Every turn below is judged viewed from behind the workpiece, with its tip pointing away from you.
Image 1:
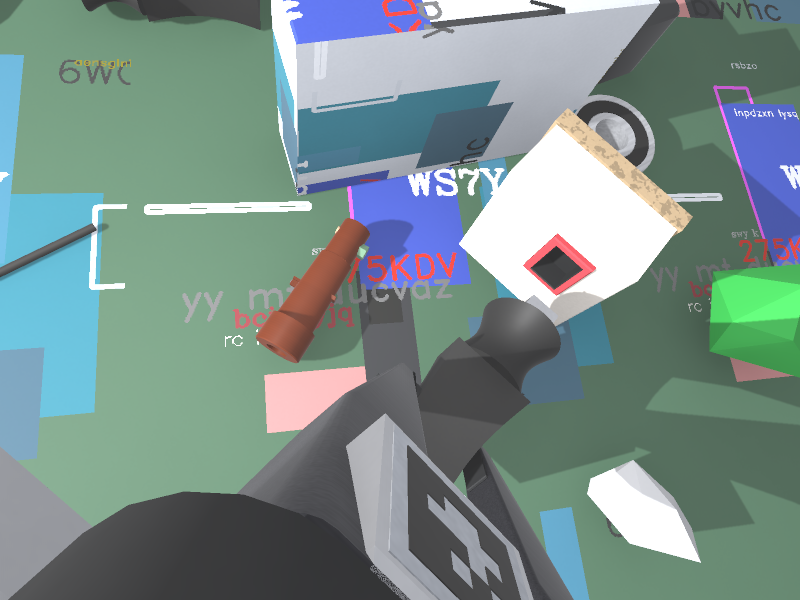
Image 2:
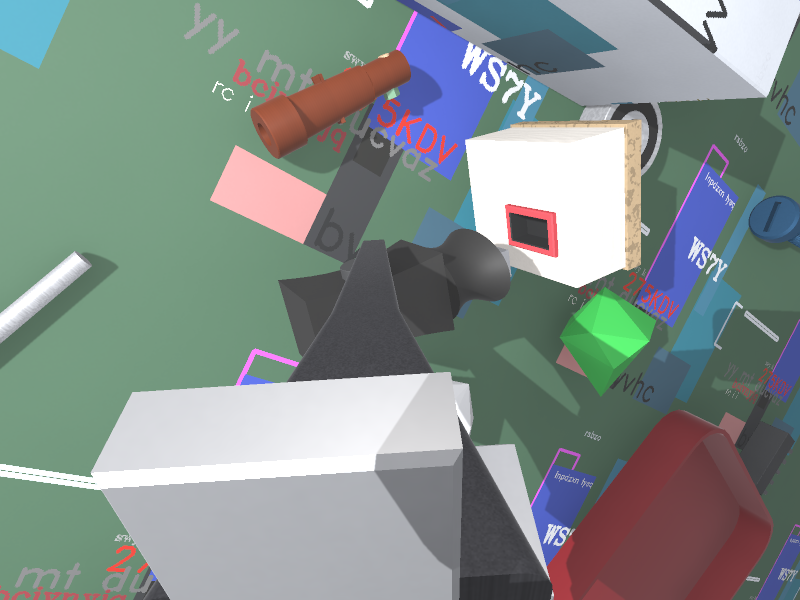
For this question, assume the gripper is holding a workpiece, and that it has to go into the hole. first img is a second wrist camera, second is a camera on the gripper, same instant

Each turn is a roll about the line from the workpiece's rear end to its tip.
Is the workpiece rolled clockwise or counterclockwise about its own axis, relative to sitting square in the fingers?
Counterclockwise
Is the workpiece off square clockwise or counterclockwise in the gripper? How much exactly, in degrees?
15 deg counterclockwise
